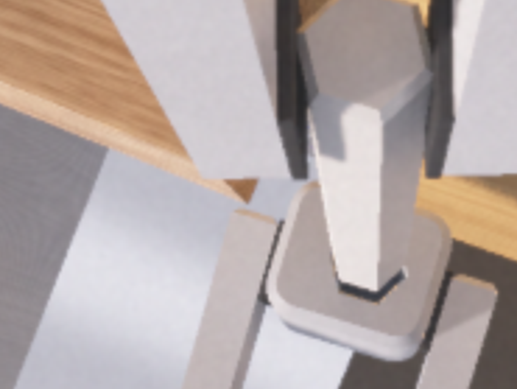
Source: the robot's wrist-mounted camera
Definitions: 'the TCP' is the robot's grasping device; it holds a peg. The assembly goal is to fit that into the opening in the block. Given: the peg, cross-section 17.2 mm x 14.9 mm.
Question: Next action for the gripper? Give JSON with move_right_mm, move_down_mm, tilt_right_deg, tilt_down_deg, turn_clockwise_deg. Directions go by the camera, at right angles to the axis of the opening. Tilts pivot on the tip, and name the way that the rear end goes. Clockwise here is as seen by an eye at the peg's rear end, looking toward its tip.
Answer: {"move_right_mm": 0.1, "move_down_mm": 0.1, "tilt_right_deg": 0, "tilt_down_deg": 0, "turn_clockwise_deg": 0}
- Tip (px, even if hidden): (368, 254)
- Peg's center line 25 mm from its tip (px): (367, 223)
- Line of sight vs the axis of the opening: 13°
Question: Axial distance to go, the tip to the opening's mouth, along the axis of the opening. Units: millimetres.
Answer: Can't tell exactly when looking along the axis: roughly 1 to 23 mm. A look from the side would settle it.
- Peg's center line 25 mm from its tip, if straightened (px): (367, 223)
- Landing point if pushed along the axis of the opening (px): (368, 264)
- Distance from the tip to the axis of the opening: 0.1 mm
